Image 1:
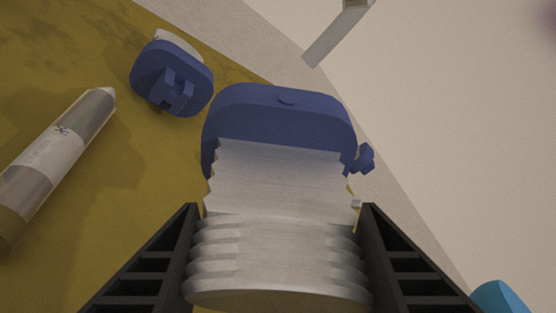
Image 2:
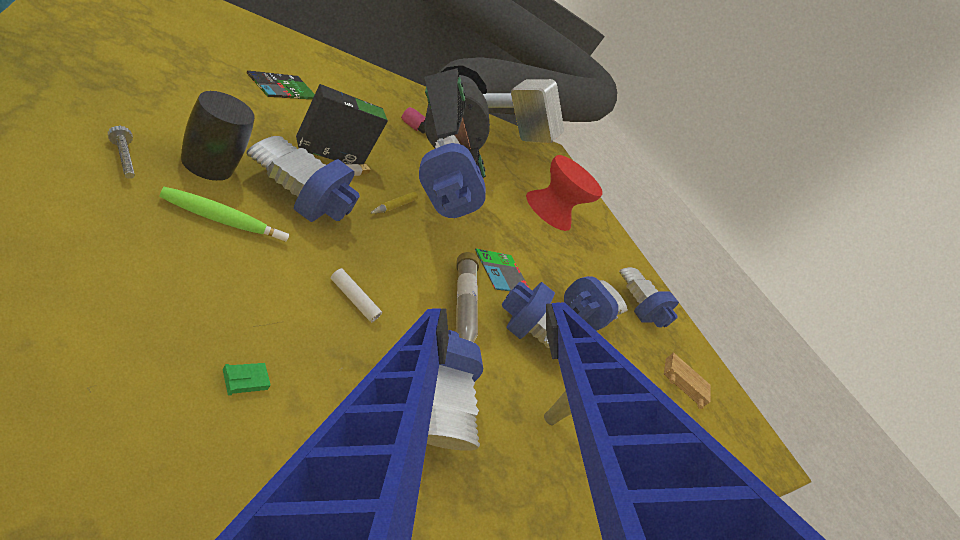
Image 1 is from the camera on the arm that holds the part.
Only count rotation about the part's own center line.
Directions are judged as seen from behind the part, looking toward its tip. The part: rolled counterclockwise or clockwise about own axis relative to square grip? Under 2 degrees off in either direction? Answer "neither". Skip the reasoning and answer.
Clockwise

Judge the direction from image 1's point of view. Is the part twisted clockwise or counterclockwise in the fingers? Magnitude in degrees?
9 degrees clockwise
